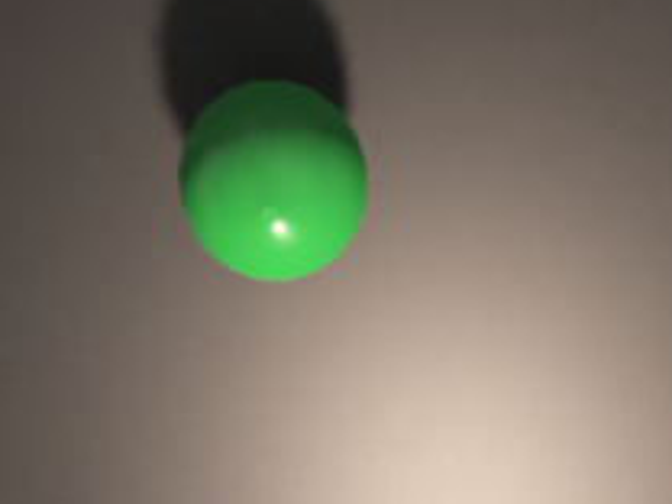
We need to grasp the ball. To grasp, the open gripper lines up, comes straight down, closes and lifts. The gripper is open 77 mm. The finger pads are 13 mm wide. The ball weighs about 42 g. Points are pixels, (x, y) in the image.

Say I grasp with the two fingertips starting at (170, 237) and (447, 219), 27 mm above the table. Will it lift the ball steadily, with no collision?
Yes.
